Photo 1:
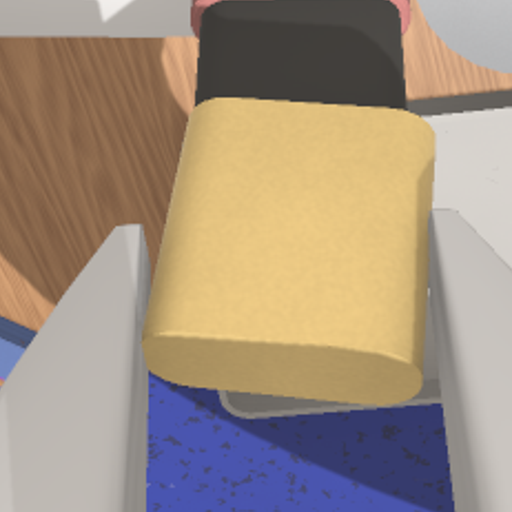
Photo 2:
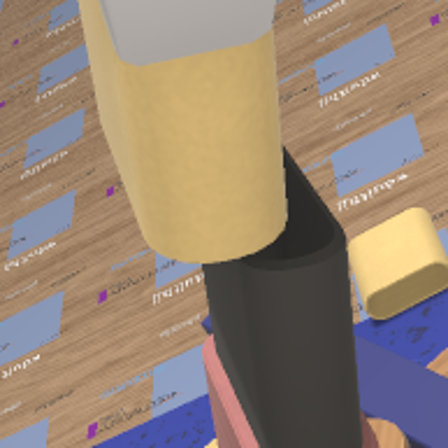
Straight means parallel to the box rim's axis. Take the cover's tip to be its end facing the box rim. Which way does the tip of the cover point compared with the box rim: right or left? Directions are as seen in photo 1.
Right
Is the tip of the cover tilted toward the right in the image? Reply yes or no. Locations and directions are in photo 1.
yes
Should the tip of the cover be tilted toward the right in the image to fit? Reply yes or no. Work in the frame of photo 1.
no
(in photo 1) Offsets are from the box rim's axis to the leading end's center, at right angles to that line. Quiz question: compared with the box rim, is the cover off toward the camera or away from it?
Toward it
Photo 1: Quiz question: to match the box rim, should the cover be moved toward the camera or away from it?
Away from it
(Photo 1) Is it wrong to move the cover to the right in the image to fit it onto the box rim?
Yes
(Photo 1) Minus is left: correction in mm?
-1.4 mm
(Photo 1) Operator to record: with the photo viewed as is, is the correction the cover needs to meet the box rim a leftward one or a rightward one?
Leftward
